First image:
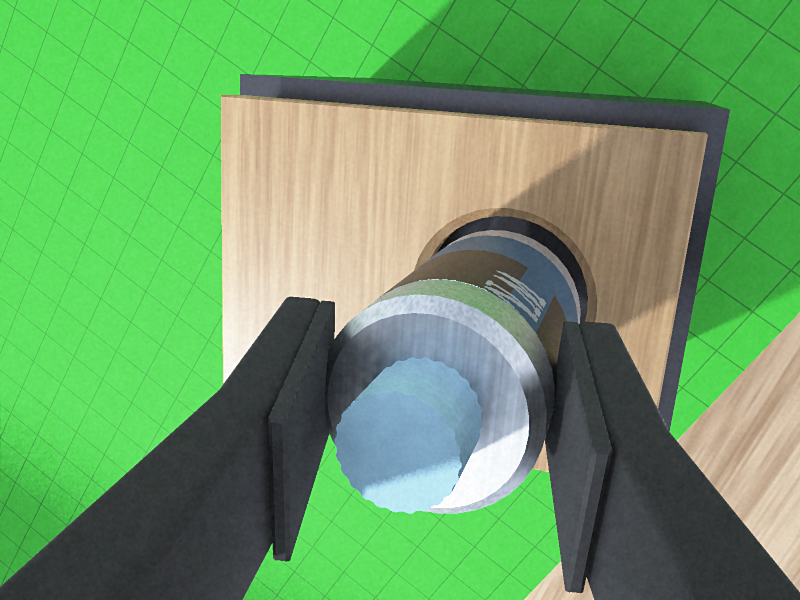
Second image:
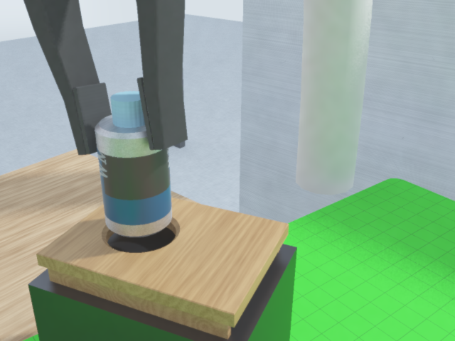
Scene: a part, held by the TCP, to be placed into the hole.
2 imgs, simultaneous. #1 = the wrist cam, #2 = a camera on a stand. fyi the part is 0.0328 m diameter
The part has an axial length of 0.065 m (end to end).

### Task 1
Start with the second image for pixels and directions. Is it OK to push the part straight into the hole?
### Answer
Yes. It's lined up and straight, so slide it straight in.
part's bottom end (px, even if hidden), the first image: [498, 308]
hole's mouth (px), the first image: [500, 301]
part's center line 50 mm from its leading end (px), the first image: [430, 404]
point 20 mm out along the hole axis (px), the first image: [479, 330]
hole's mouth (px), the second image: [141, 230]
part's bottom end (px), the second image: [139, 221]
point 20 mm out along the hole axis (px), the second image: [138, 195]
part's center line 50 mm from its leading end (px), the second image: [131, 128]
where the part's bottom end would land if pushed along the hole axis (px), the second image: [140, 230]
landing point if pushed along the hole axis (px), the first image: [503, 301]
